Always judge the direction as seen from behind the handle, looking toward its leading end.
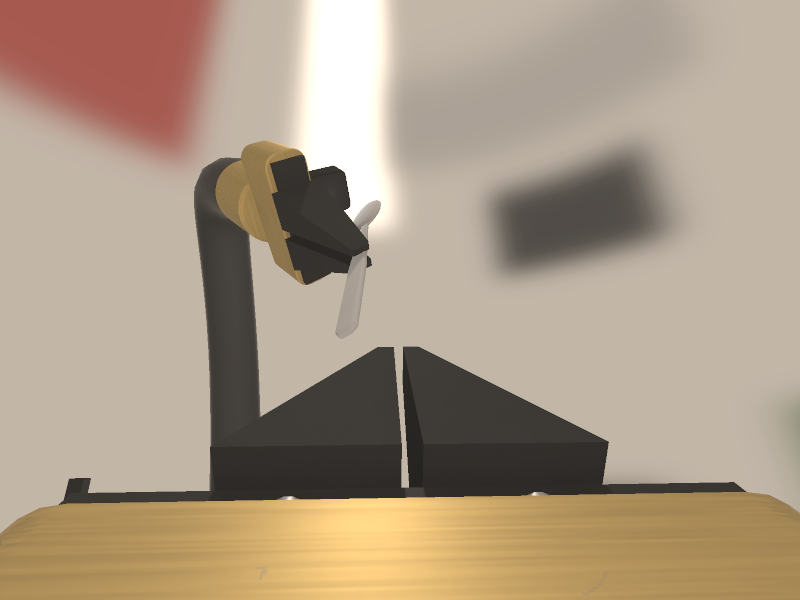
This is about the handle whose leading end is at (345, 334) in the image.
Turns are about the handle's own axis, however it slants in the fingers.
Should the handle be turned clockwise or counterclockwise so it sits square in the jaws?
Counterclockwise
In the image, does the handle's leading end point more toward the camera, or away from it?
Toward
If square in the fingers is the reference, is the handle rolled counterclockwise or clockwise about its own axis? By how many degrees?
Clockwise, 31°
